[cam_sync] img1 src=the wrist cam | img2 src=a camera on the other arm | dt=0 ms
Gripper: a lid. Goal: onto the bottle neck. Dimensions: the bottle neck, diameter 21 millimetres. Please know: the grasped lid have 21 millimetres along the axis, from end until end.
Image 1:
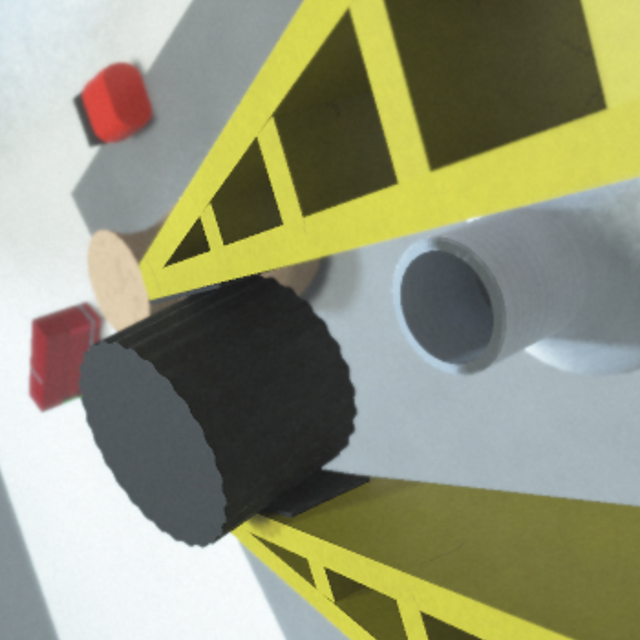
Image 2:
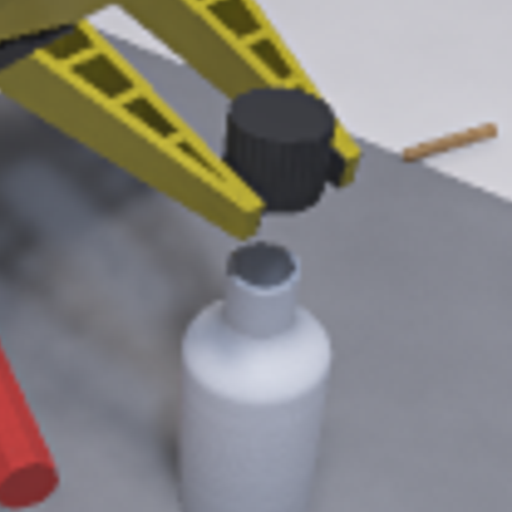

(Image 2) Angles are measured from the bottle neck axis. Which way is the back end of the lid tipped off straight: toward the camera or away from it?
The back end is tipped away from the camera.
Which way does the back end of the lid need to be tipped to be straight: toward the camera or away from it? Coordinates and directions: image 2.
The back end needs to be tipped toward the camera.
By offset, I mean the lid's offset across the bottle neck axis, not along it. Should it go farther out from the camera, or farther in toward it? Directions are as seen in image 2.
Farther out from the camera, 2.1 mm.
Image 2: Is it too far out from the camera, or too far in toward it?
Too far in toward the camera, 2.1 mm.
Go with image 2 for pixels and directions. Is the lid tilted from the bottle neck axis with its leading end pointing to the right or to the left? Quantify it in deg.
Left, 3.0 degrees
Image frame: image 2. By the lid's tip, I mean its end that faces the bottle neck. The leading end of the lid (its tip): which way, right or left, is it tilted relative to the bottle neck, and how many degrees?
Left, 3.0°
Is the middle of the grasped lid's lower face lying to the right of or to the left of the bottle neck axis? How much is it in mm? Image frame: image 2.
Right, 0.3 mm
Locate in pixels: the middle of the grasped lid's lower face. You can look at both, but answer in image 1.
[277, 370]
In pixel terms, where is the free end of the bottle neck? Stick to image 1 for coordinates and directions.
[444, 308]
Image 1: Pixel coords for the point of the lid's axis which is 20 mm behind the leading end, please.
[155, 442]
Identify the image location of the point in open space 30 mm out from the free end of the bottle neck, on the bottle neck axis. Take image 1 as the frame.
[289, 377]
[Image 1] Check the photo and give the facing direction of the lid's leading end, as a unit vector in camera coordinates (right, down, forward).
[0.72, -0.43, 0.54]
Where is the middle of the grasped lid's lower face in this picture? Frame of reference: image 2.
[271, 185]
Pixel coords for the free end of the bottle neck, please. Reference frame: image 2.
[263, 265]
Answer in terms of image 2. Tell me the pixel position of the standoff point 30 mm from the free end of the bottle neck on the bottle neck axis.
[270, 180]
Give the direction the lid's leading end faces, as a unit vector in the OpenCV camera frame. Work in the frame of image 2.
[0.00, 0.74, 0.67]
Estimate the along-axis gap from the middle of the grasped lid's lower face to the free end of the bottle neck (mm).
30.2 mm
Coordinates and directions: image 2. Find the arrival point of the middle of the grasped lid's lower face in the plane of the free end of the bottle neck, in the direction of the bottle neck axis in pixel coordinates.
[263, 271]
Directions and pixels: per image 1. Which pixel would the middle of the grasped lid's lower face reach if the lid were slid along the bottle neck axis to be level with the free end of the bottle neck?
[433, 301]
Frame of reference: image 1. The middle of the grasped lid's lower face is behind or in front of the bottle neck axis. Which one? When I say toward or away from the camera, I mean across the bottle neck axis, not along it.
Behind
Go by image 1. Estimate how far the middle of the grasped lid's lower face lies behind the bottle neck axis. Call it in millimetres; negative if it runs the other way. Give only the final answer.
+1.4
